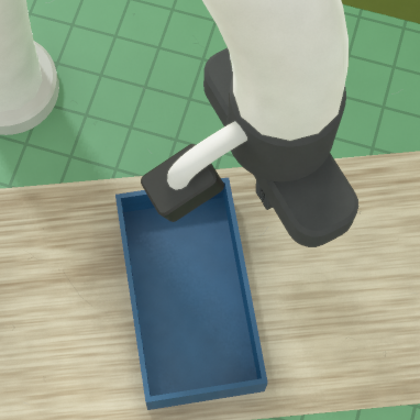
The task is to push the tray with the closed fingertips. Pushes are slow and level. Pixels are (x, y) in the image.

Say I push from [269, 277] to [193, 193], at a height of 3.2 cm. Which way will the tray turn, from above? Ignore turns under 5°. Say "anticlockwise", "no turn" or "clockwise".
anticlockwise
